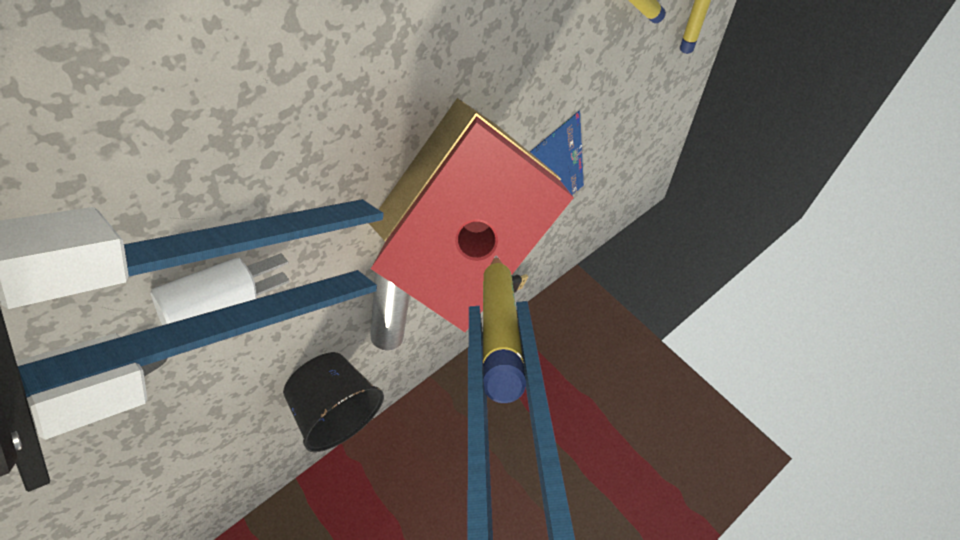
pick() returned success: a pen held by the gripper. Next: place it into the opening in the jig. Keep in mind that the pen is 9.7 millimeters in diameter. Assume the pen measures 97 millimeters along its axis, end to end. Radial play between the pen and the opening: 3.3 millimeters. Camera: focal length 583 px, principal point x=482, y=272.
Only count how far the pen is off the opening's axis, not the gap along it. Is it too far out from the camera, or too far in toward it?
Too far in toward the camera, 1.2 mm.

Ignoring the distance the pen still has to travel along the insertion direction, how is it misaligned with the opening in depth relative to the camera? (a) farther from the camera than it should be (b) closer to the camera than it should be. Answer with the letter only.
b

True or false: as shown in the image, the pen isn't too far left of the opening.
True

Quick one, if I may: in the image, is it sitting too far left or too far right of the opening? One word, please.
right

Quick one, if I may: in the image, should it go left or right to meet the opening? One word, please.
left
